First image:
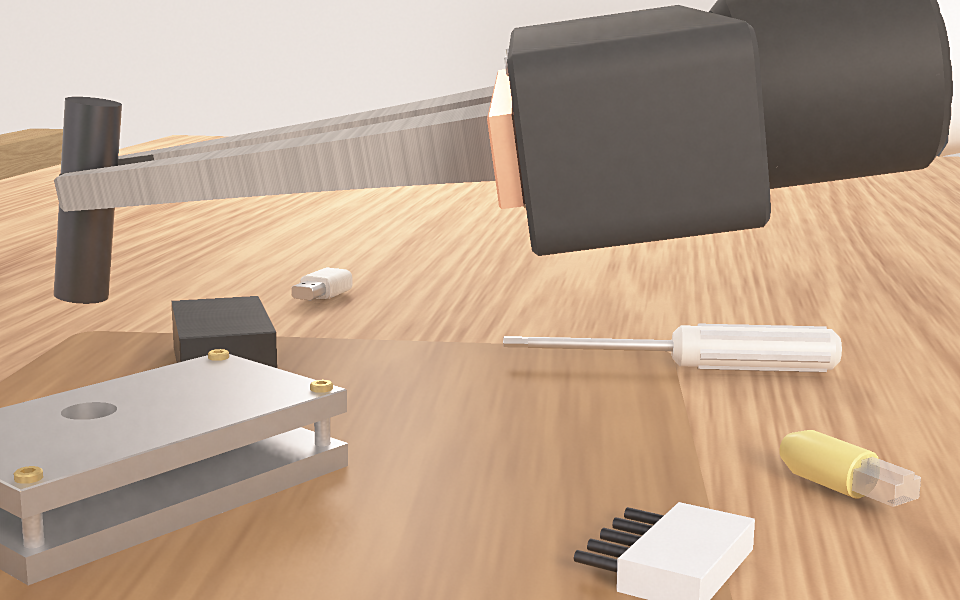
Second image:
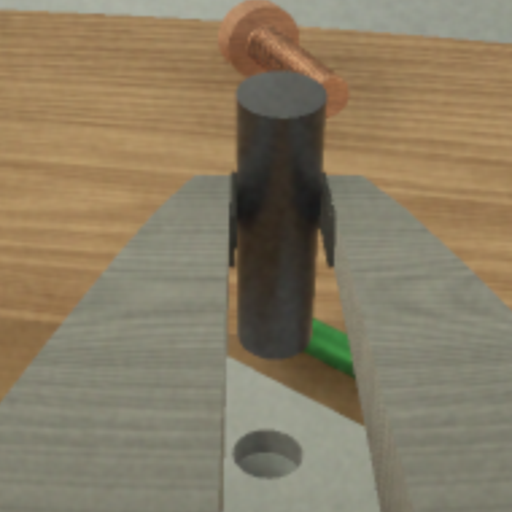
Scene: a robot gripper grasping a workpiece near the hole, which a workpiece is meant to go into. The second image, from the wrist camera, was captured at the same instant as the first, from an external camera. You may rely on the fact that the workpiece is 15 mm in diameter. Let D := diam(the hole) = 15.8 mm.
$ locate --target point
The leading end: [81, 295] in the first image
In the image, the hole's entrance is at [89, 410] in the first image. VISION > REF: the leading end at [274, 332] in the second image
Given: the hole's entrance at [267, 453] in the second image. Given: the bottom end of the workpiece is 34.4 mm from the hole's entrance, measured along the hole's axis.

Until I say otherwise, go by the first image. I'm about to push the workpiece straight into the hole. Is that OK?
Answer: No. Tilt the workpiece's rear end 7° to the left and 4° away from the viewer, pivoting on its leading end. Then slide it straight in.

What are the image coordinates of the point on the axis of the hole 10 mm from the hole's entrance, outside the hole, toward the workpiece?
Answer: [86, 377]

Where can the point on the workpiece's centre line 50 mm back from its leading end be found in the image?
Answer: [92, 121]

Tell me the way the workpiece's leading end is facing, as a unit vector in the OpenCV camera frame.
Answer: [-0.15, 0.95, 0.26]

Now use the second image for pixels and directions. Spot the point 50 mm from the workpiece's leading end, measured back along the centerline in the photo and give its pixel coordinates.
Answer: [280, 122]

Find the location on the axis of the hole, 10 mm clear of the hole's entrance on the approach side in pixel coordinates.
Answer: [269, 421]

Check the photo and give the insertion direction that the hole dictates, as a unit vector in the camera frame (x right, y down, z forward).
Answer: [-0.02, 0.89, 0.46]

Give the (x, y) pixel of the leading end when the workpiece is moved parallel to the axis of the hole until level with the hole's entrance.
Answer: [267, 453]

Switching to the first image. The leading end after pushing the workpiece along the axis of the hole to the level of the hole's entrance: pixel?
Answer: [89, 410]
